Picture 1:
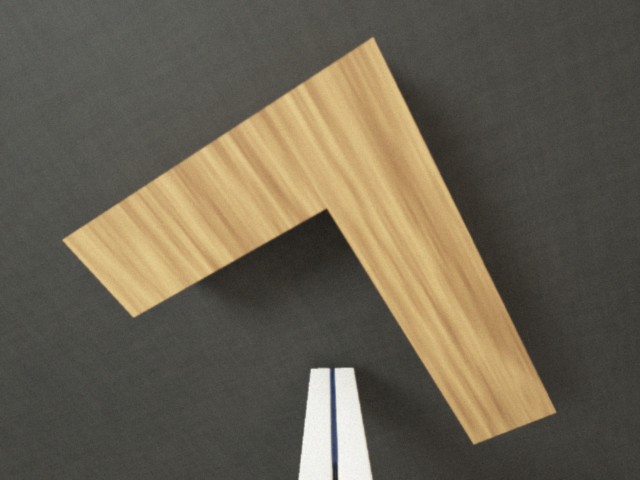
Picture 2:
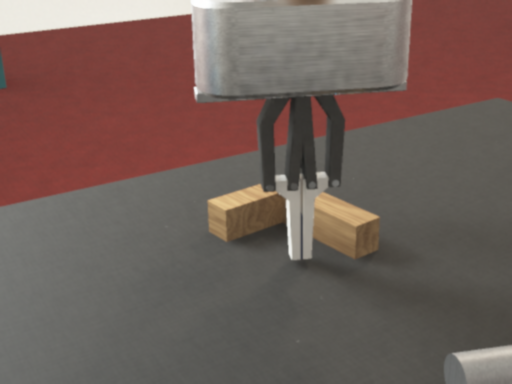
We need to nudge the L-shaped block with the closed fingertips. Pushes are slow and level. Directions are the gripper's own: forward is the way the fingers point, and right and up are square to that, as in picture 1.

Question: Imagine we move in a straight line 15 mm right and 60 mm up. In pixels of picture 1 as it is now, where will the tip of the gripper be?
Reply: (389, 191)

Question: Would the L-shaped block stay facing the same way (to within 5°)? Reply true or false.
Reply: false
